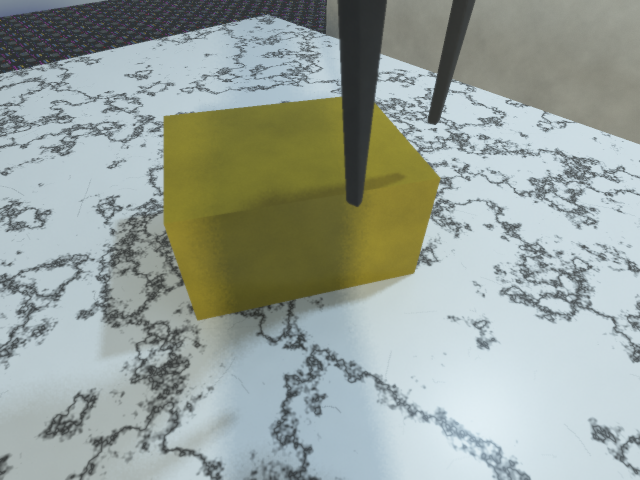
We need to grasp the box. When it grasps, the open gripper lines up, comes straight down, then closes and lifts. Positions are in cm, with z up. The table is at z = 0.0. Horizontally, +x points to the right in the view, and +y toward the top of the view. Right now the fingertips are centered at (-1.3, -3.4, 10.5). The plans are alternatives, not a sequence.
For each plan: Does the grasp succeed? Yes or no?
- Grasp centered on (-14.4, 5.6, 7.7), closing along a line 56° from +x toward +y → No
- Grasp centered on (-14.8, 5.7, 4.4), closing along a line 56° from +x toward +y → No
